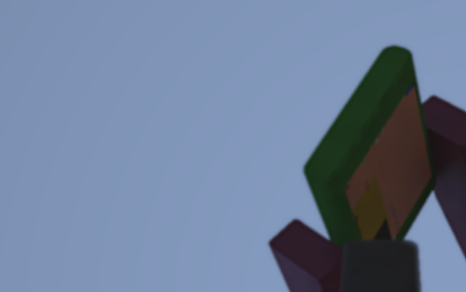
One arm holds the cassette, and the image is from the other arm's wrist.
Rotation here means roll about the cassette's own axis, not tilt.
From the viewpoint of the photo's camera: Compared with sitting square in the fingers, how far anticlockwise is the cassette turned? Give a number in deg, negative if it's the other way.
15.9
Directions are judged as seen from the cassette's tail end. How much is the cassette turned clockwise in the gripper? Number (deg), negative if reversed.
15.9
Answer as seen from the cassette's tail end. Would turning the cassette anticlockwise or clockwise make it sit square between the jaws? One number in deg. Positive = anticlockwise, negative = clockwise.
15.9
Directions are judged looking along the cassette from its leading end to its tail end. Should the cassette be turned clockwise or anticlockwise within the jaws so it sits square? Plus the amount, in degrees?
15.9° clockwise
